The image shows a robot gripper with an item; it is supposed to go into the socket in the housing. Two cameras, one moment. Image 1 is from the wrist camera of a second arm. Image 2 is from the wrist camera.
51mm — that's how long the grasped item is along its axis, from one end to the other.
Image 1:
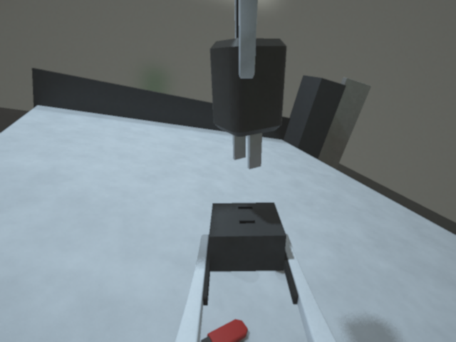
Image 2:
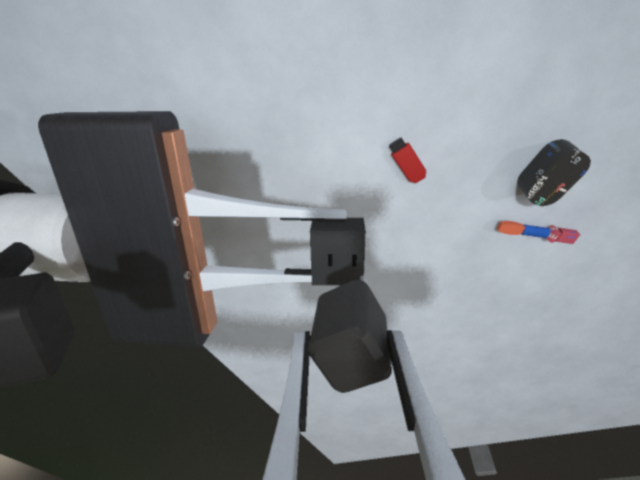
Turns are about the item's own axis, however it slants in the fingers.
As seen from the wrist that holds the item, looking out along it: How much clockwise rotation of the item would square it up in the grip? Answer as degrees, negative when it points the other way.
+28.6
